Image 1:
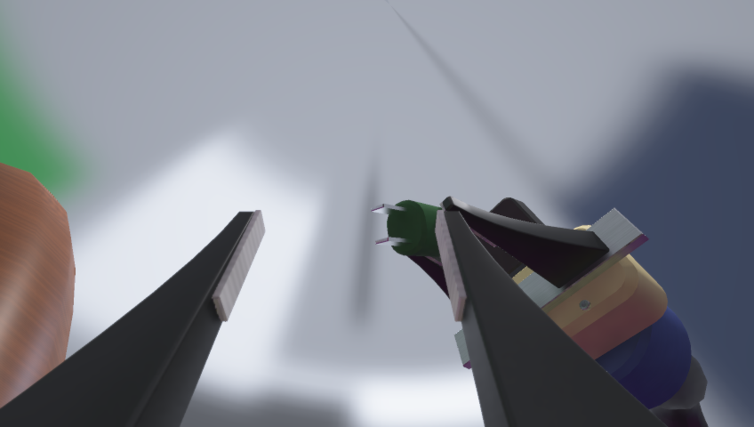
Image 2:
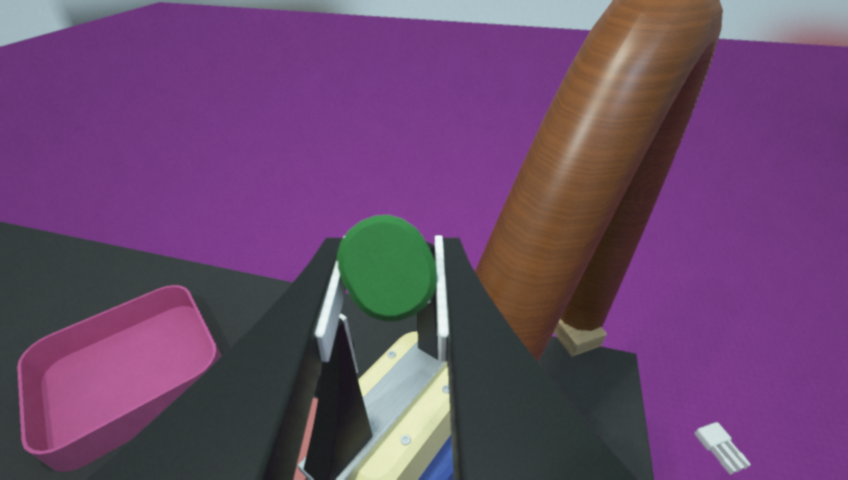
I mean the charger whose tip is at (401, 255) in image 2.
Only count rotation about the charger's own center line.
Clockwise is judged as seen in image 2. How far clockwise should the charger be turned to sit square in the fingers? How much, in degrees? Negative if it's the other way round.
29

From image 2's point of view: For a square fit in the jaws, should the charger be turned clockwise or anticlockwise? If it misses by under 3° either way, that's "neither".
clockwise

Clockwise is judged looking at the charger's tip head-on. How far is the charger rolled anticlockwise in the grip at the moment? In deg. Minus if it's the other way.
-29

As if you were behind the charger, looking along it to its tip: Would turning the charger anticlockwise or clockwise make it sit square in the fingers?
clockwise
